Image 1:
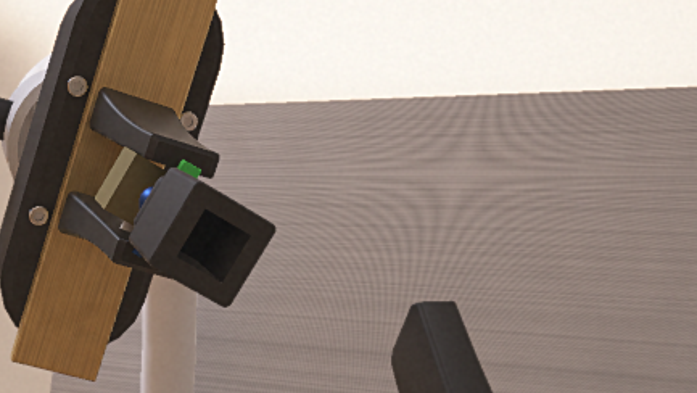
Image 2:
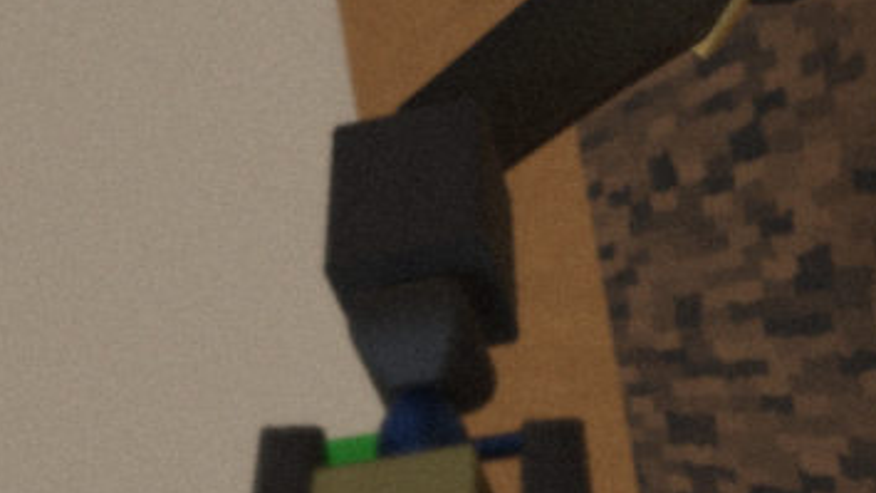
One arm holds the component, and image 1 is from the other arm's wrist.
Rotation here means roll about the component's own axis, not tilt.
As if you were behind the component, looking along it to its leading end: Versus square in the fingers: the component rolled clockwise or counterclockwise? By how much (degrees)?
Counterclockwise, 13 degrees

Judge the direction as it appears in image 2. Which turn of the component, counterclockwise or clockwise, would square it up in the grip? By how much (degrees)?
Clockwise, 13 degrees

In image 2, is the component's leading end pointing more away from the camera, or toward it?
Away

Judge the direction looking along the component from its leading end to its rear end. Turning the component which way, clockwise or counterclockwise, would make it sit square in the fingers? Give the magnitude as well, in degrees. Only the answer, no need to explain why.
Counterclockwise, 13 degrees

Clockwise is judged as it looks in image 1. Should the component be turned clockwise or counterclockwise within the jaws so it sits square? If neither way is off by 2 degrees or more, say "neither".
Counterclockwise
